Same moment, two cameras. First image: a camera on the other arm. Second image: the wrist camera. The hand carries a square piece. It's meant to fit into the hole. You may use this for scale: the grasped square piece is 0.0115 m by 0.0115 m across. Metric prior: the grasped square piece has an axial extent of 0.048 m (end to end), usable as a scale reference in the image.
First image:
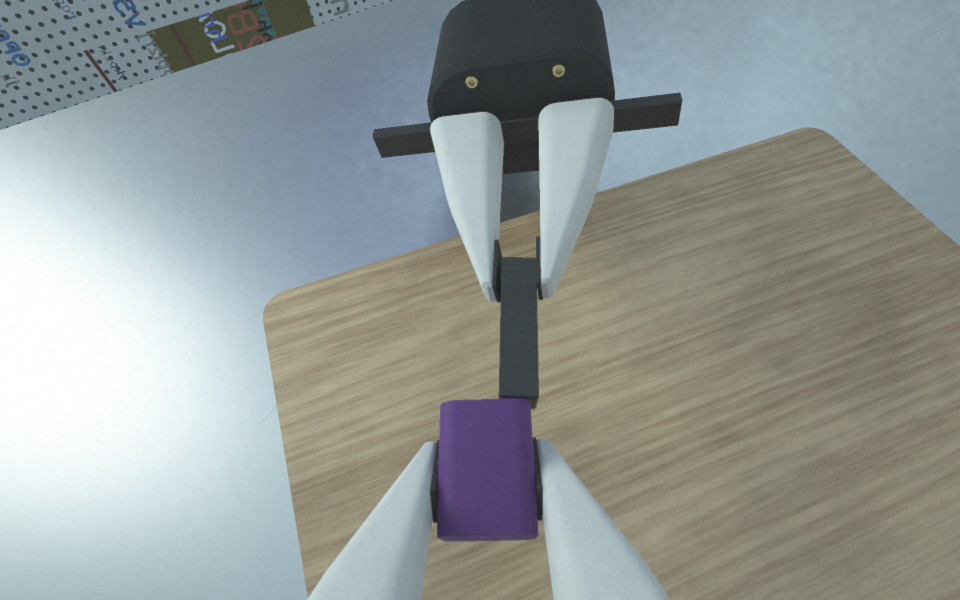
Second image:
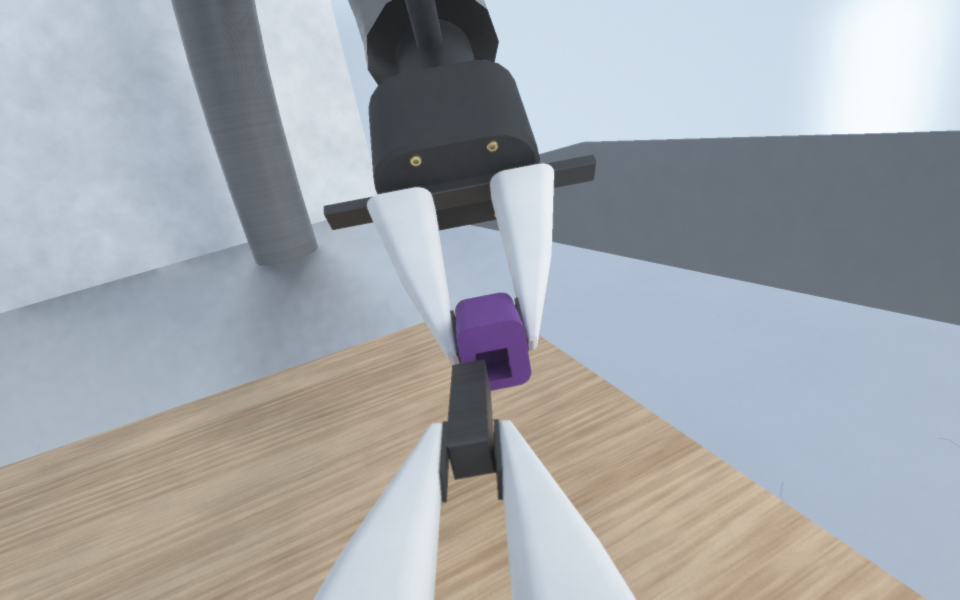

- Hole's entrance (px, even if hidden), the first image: (489, 415)
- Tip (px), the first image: (518, 404)
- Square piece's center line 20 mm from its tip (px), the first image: (518, 341)
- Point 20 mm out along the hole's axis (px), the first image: (488, 351)
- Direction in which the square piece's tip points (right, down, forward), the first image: [-0.03, 0.89, -0.46]
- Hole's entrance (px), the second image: (493, 365)
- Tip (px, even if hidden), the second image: (471, 375)
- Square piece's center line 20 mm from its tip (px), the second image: (471, 404)
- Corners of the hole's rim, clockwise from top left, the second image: (474, 353), (507, 347), (512, 377), (480, 383)
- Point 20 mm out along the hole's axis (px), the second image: (499, 392)
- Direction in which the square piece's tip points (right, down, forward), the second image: [-0.03, -0.33, 0.94]
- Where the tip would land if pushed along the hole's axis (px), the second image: (471, 371)
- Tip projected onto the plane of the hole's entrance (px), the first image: (518, 415)
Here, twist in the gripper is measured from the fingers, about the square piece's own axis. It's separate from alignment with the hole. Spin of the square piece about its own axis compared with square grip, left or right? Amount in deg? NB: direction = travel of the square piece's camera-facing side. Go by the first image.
9.0° right
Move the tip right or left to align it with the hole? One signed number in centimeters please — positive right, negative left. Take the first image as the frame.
-0.8
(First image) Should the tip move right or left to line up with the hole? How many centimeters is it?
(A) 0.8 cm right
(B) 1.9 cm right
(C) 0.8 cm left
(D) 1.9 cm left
C
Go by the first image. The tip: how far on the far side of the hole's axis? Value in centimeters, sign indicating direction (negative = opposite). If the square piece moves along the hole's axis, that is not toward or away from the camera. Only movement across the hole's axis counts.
0.1
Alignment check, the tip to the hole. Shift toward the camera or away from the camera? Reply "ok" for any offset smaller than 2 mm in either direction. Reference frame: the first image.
ok
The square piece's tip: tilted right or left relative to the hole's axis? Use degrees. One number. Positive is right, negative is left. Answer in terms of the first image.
-2.9
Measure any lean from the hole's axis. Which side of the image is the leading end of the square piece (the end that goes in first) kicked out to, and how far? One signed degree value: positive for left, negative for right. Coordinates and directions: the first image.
2.9°
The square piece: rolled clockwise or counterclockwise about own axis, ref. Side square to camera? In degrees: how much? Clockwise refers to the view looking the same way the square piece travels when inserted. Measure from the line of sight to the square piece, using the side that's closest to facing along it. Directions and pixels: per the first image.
2.3° counterclockwise
